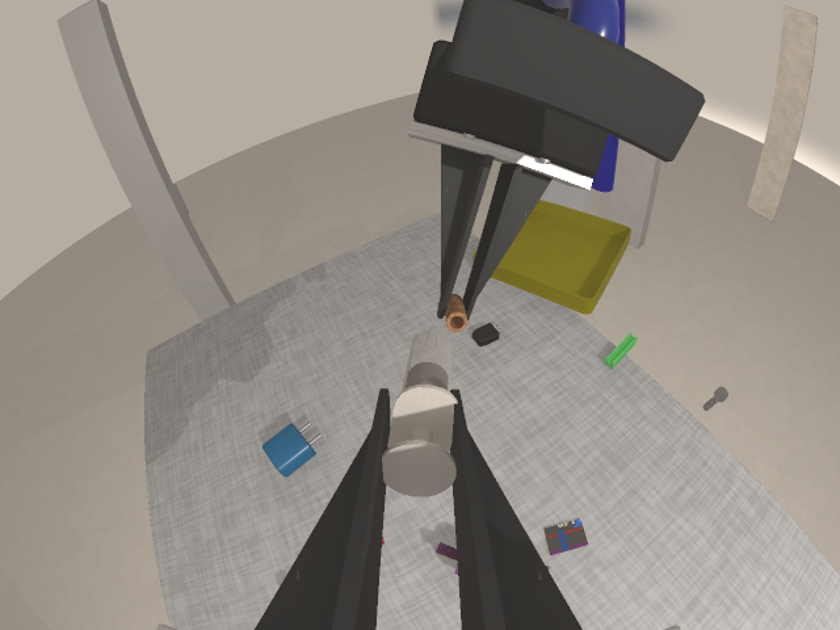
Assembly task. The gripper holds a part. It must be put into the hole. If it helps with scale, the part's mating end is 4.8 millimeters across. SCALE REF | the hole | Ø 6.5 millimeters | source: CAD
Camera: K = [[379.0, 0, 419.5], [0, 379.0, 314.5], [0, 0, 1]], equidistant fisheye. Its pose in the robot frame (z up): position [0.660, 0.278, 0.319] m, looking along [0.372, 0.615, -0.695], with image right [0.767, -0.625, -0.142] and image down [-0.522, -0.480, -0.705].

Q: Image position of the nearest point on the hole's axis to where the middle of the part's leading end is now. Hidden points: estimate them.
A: (457, 324)
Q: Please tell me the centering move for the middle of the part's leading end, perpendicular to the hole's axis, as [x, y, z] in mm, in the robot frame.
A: [9.1, -6.5, 0.9]
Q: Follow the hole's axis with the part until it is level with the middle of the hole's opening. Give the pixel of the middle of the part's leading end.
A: (432, 327)
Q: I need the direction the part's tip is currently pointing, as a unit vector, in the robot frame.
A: [0.60, 0.70, -0.39]
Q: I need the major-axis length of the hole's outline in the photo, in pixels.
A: 14
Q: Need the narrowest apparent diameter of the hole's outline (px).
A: 13
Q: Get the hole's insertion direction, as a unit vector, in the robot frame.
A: [0.56, 0.75, -0.35]
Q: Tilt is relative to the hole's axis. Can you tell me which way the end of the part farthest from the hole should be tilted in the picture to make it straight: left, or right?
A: Right
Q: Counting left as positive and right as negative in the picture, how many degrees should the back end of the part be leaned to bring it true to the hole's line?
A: -3°
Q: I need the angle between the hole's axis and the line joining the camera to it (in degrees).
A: 25
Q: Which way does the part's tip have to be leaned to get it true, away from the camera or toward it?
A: Toward
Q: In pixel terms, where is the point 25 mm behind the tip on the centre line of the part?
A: (430, 355)
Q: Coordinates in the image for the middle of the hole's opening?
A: (456, 322)
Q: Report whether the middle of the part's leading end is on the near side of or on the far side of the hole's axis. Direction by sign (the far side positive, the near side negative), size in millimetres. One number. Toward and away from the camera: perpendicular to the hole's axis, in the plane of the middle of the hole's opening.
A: +1.3
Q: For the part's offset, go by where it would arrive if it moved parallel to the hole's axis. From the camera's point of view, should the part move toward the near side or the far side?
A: Toward the near side.
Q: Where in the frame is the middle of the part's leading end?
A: (433, 329)
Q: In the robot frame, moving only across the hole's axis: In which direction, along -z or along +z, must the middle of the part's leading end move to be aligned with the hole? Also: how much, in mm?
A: 0.9 mm +z
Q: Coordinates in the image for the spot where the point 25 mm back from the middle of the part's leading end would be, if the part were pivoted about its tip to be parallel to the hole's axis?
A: (433, 357)
